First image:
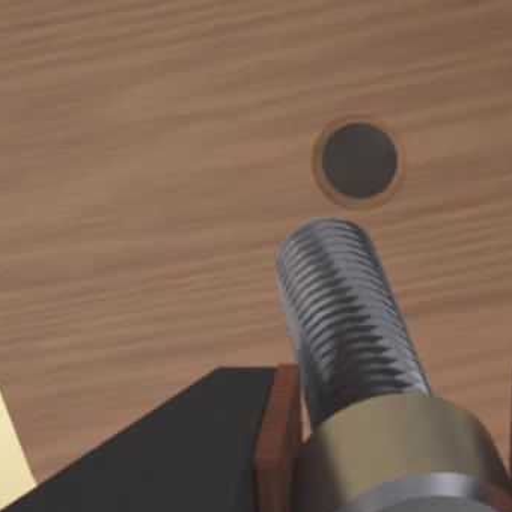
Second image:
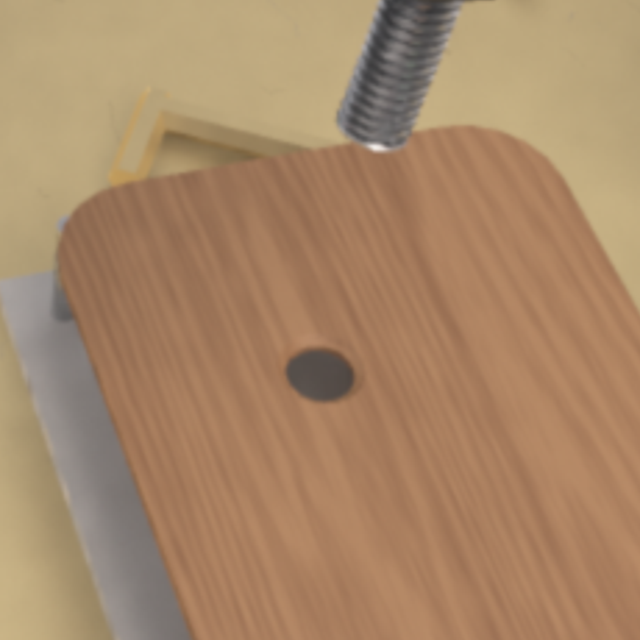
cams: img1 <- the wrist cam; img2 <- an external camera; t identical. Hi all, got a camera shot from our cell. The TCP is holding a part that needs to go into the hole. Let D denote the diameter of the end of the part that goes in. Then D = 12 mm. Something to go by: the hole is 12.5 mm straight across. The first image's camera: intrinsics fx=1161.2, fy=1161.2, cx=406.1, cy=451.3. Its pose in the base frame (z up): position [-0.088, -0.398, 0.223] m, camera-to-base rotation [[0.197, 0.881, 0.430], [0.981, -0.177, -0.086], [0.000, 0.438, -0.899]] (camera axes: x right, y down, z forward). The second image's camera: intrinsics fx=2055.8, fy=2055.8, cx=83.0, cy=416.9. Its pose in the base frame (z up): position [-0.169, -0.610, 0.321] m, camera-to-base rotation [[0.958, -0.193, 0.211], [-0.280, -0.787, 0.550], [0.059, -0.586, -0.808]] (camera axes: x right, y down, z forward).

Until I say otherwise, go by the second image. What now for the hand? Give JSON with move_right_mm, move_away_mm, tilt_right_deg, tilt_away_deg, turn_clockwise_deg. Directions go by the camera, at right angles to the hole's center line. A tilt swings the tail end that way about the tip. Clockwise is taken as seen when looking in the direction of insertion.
{"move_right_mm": 1.5, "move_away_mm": 2.2, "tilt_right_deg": -6, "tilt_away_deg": -15, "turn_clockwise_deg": 0}
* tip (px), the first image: (325, 261)
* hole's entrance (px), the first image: (359, 163)
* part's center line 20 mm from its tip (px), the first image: (353, 353)
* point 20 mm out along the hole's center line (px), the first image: (354, 192)
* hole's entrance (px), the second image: (321, 368)
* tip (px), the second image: (371, 131)
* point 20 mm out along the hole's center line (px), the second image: (339, 297)
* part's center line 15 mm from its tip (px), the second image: (403, 48)
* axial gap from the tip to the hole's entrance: 62.1 mm
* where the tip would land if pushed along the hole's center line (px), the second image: (310, 375)
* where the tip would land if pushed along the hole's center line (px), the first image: (349, 150)
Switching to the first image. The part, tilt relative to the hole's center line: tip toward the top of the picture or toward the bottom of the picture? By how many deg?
up, 11 deg
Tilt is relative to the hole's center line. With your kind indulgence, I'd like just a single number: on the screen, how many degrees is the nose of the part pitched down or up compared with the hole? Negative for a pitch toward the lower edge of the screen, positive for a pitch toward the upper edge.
+11°
